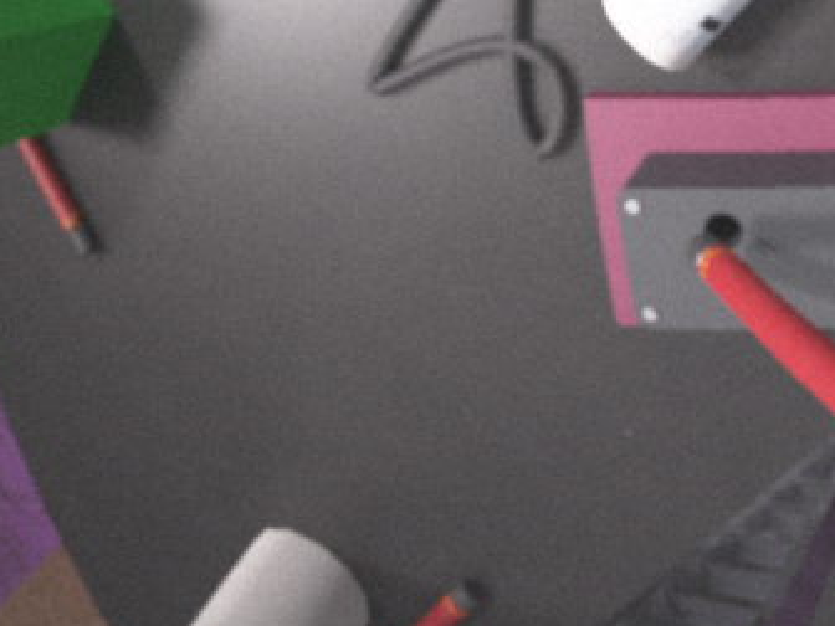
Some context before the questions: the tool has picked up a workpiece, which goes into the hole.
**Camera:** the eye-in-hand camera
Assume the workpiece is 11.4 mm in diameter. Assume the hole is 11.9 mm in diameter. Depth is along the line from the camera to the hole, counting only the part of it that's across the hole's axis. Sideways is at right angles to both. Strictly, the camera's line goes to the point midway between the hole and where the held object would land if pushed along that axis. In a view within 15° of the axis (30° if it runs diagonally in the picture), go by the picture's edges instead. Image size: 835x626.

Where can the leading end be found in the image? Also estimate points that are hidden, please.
(703, 250)
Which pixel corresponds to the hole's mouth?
(723, 231)
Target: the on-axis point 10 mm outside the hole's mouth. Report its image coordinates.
(719, 244)
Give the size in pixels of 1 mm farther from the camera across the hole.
3.0
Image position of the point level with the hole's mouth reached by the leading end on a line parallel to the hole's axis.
(711, 230)
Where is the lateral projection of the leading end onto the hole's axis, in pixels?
(716, 251)
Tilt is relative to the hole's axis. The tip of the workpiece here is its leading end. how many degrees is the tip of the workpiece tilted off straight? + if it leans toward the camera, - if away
-13°
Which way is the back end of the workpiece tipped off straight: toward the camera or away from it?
The back end is tipped toward the camera.
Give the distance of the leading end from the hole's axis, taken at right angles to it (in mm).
3.7
